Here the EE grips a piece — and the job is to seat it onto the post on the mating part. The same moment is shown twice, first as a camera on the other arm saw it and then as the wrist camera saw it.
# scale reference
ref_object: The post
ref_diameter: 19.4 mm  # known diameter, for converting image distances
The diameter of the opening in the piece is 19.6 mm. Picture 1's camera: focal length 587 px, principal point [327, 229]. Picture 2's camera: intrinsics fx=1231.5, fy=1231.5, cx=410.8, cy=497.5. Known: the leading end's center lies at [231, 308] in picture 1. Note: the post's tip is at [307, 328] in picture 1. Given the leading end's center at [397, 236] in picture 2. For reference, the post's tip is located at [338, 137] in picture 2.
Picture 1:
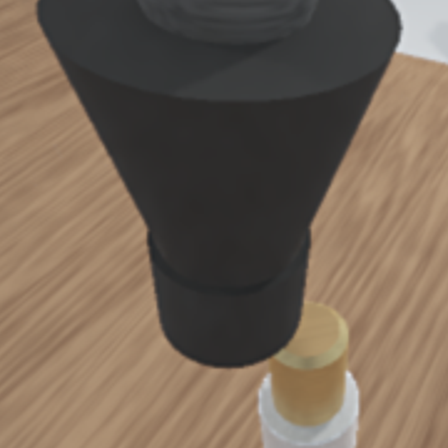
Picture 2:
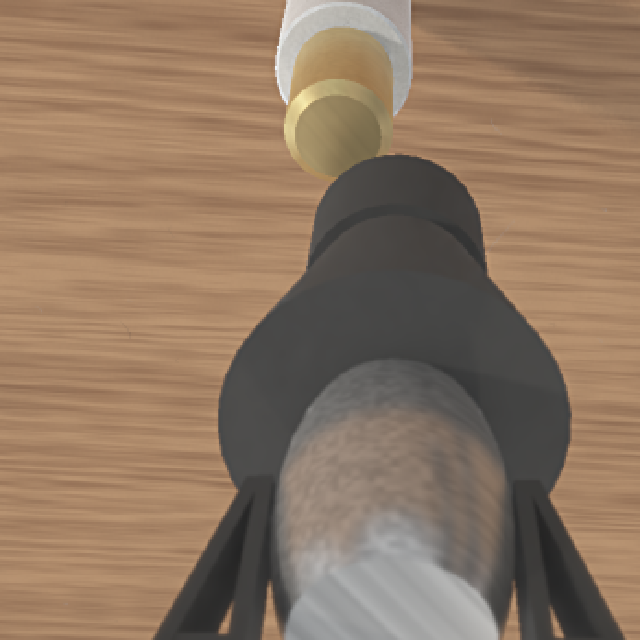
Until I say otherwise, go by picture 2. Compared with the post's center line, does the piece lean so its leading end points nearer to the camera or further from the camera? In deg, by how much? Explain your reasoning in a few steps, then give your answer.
Leading end at [397, 236]
50 mm back along its center line: [395, 375]
If it were straight, that would be at [397, 406]
The difference has a component of 29.8 px nearer to the camera
At about 5.7 px/mm, that's 29.8 / 5.7 = 5.2 mm
Its back end leans asin(5.2 / 50) = 6° that way, so its leading end points further from the camera
So: 6° further
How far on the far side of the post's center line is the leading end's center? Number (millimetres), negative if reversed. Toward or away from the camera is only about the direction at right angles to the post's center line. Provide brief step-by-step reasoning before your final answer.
Picture 2: leading end at [397, 236], post at [338, 137]
Picture 1: leading end at [231, 308], post at [307, 328]
Let g be the gap along the axis, d the offset away from picture 2's camera, and s the offset to the right in picture 2
s ≈ 11.2 mm
In picture 2 it looks 15.6 mm out along the axis: 0.41 g + 0.91 d - 0.05 s = 15.6
In picture 1 it looks 4.8 mm out along the axis: 0.61 g + 0.38 d - 0.69 s = 4.8
Solving: g = 13.2 mm, d = 11.8 mm
So: 11.8
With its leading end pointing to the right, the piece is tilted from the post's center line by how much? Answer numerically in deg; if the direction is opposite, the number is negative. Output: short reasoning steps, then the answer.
Leading end at [397, 236]
50 mm back along its center line: [395, 375]
If it were straight, that would be at [397, 406]
The difference has a component of 3.6 px to the left
At about 6.98 px/mm, that's 3.6 / 6.98 = 0.5 mm
Its back end leans asin(0.5 / 50) = 1° that way, so its leading end points to the right
So: 1
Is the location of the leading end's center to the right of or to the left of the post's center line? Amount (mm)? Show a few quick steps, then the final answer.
Leading end at [397, 236], post at [338, 137]
Gap along the axis ≈ 13.2 mm
Pushed straight on, it lands at [397, 201]
Its miss has a component of 62.2 px to the right
Scale that way ≈ 5.56 px/mm
Offset = 62.2 / 5.56 = 11.2 mm
So: 11.2 mm right
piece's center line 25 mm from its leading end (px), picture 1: [230, 223]
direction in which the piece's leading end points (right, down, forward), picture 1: [-0.11, 0.70, 0.70]
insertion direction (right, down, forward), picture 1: [-0.01, 0.73, 0.68]
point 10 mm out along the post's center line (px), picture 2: [335, 162]
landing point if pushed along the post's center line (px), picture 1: [237, 345]
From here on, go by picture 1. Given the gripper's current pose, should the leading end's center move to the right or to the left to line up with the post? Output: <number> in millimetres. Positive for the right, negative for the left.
16.1
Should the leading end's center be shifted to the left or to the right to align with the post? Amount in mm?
16.1 mm right
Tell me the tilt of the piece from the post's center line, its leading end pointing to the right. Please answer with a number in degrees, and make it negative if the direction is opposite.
-5
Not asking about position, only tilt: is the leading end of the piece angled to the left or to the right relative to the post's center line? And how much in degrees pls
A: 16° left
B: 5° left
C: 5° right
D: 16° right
B
